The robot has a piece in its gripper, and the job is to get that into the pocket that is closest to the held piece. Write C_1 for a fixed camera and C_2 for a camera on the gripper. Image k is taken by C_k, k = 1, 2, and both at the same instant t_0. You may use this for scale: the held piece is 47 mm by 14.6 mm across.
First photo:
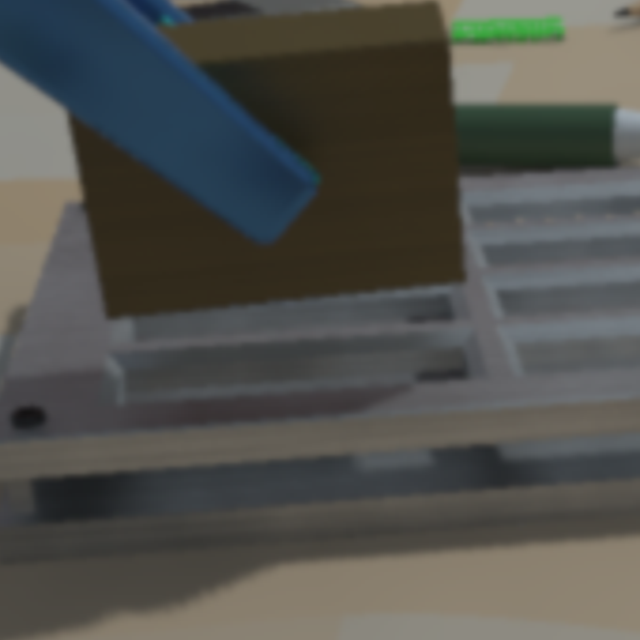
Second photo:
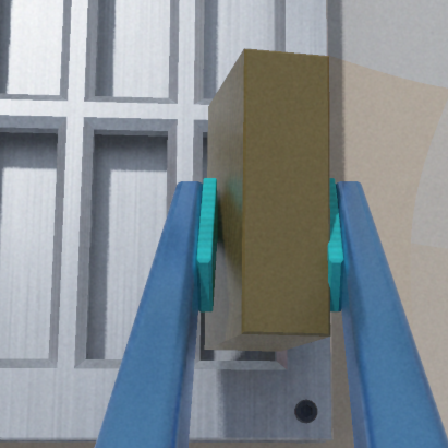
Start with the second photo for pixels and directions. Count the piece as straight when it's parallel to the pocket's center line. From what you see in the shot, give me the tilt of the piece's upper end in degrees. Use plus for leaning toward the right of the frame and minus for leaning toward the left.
8.8°

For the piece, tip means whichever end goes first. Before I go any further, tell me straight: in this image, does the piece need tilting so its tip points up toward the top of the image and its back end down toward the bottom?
No

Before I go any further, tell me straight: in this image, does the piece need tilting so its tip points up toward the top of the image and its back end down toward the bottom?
No

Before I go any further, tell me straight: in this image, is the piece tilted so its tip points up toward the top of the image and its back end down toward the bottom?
Yes
